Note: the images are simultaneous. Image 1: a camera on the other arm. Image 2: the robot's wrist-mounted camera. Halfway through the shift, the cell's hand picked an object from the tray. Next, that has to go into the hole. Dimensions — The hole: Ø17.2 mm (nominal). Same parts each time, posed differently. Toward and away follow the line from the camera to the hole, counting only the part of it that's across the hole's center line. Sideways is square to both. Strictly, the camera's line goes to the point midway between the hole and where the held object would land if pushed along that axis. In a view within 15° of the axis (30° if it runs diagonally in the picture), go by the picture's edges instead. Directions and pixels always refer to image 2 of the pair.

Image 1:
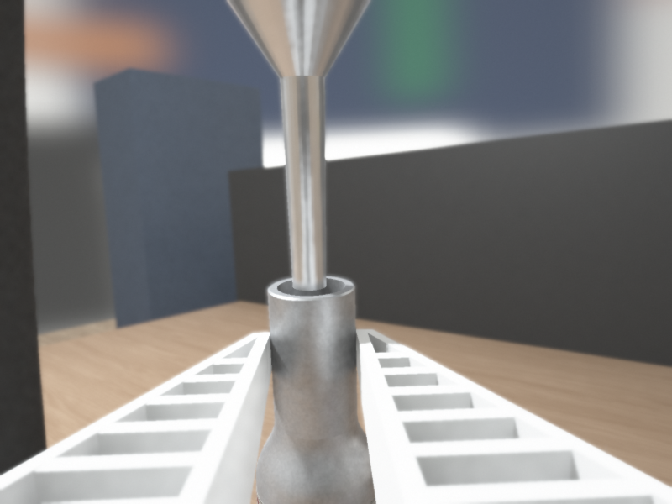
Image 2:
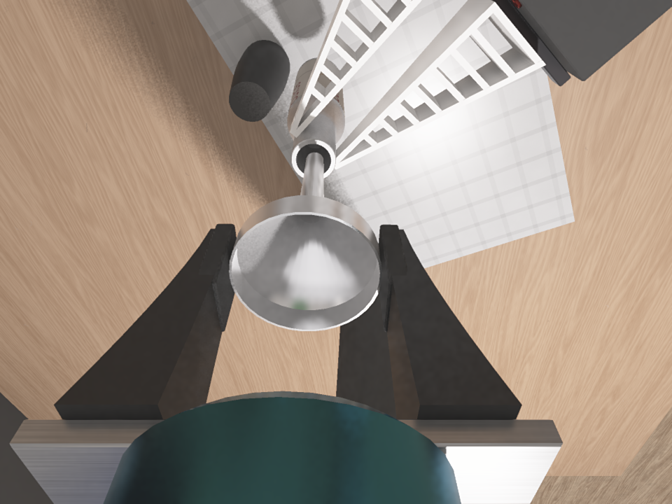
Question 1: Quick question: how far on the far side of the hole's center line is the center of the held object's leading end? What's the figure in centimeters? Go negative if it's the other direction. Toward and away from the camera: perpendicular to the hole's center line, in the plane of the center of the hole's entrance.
-0.01
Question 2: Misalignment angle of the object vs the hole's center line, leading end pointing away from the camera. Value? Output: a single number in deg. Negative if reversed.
-0.1
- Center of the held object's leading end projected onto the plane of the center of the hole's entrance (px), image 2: (314, 160)

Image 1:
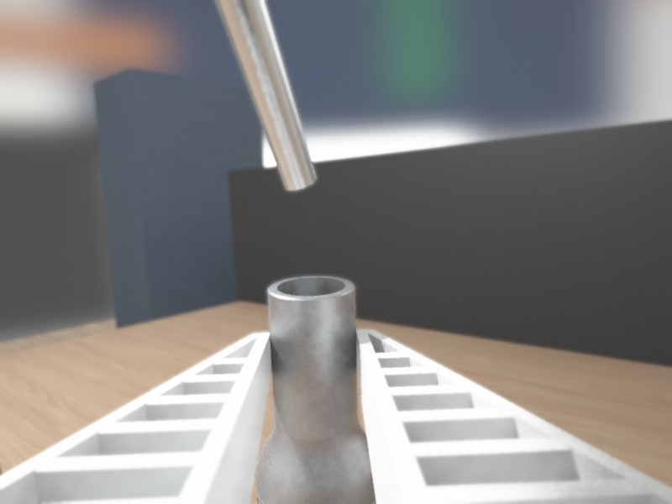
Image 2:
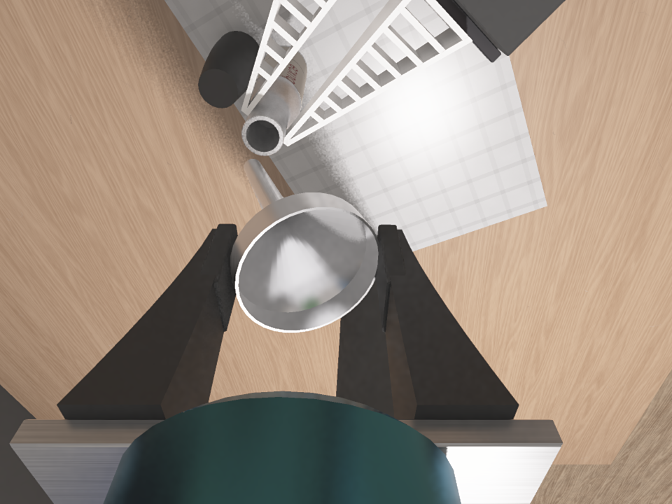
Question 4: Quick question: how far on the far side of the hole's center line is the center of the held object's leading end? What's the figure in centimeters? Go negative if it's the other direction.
0.58
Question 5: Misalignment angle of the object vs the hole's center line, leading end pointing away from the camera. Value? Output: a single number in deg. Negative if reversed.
9.0
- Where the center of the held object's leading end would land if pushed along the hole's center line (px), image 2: (259, 146)

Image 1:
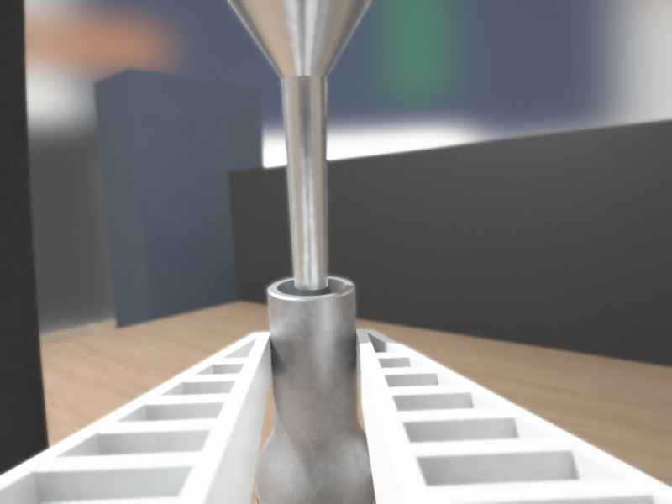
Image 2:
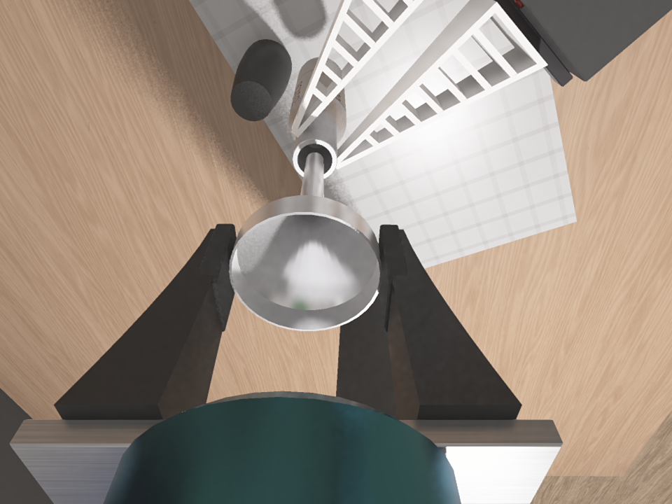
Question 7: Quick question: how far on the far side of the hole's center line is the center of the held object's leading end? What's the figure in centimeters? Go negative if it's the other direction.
0.00
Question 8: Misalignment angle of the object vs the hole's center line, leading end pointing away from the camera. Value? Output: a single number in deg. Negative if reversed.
0.0
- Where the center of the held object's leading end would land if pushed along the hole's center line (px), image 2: (314, 160)

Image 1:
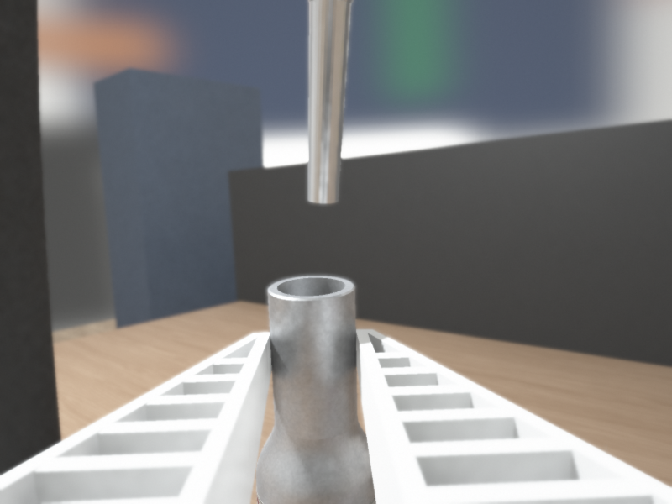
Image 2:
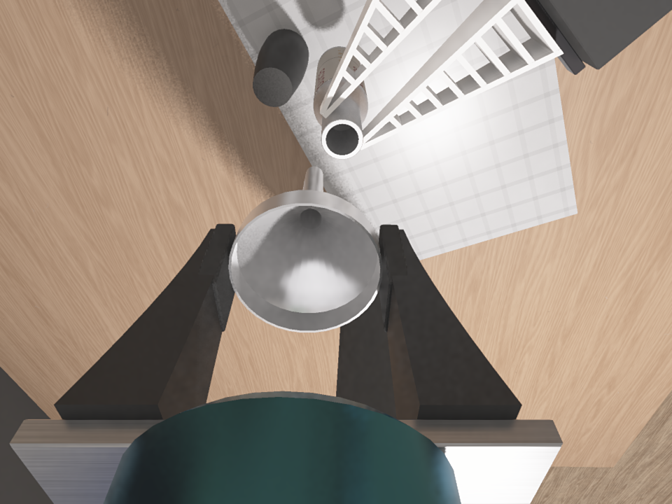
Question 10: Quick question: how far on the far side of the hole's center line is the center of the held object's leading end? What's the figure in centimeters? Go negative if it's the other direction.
1.02
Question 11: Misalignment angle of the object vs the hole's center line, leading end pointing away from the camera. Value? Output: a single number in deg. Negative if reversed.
5.9
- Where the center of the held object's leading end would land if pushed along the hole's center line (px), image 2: (315, 157)

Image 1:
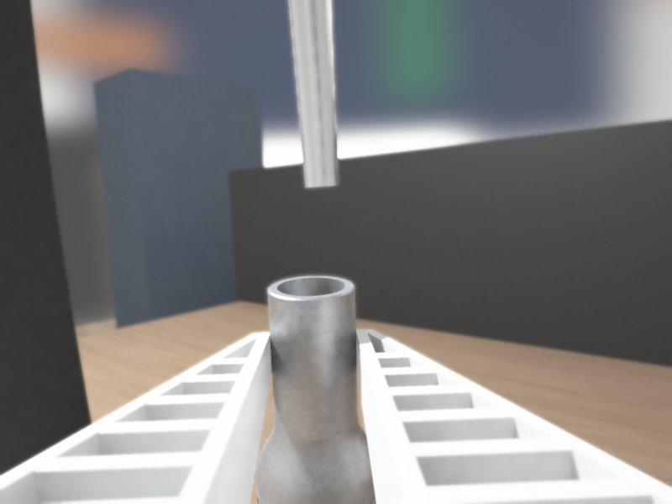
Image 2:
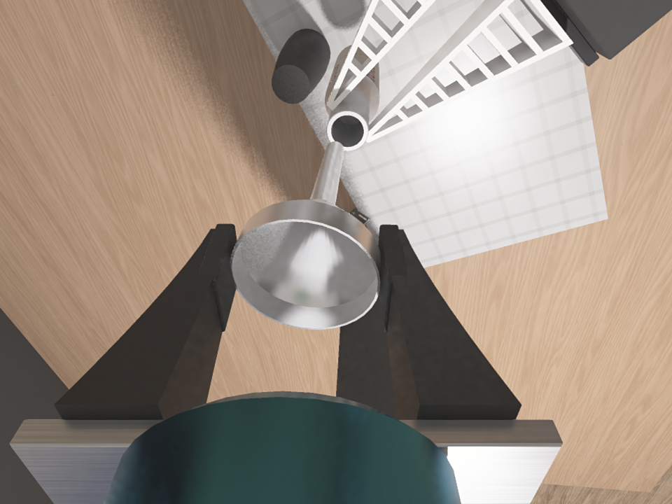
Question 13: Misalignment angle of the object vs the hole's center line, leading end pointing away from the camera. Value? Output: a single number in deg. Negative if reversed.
-5.6
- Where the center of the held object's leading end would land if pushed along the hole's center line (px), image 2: (338, 130)
